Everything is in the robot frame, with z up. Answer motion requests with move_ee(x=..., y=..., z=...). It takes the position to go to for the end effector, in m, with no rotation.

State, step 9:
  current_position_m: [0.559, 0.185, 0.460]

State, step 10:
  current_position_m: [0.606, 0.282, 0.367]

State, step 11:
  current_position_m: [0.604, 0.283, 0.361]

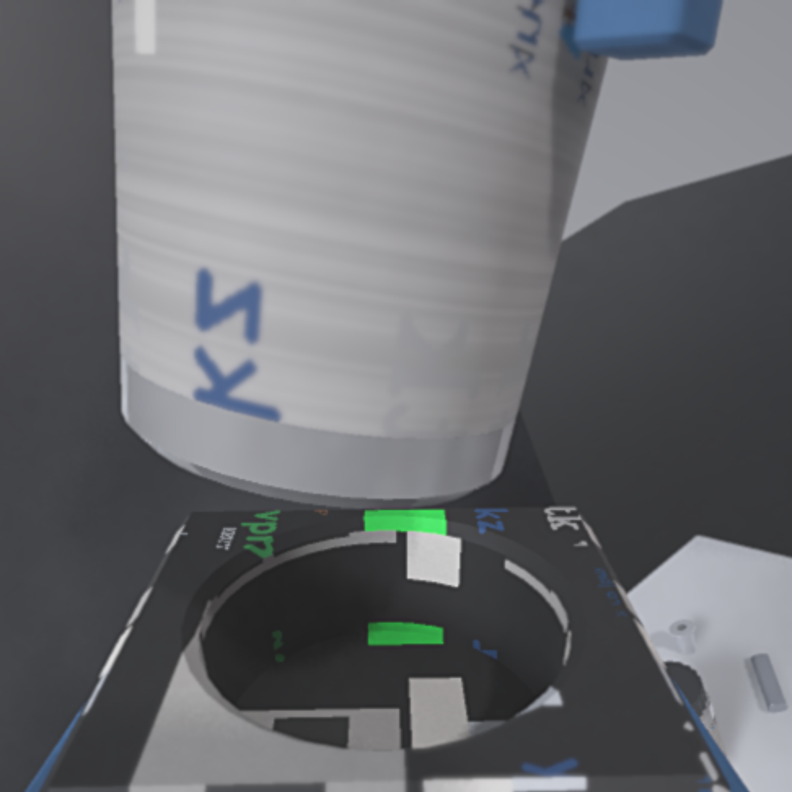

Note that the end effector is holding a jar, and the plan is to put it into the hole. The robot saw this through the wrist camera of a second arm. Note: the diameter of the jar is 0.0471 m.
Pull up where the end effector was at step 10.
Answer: [0.606, 0.282, 0.367]
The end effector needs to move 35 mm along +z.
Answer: move_ee(x=0.604, y=0.283, z=0.396)
